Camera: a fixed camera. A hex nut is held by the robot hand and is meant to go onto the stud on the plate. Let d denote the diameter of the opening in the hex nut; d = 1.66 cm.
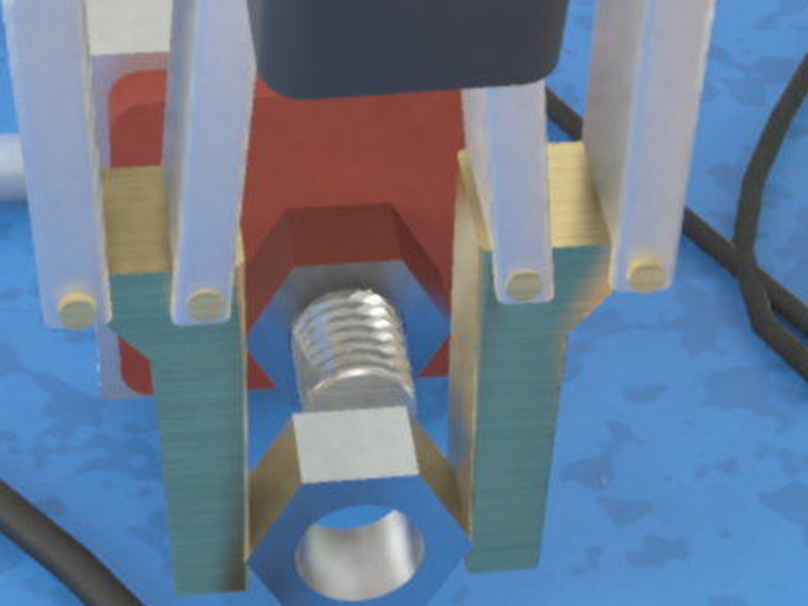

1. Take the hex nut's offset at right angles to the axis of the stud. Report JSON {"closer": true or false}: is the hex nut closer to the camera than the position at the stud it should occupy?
{"closer": false}

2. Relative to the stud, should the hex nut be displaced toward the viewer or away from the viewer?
Toward the viewer

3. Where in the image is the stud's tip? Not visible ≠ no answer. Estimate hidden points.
(360, 415)

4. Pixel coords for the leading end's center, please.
(348, 482)

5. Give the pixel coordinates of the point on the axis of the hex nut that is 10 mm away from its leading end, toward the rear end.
(356, 534)

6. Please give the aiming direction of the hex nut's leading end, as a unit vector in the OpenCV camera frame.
[-0.16, -0.58, 0.80]

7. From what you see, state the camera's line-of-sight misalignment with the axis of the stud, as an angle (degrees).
41.2

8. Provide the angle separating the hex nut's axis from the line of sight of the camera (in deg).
42.4

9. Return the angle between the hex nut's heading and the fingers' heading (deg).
90.0

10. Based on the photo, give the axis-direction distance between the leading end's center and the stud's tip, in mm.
12

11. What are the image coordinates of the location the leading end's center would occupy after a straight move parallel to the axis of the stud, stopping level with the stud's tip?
(339, 425)

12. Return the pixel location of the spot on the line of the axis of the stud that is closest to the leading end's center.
(370, 472)

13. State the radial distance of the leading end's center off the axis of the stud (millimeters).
3
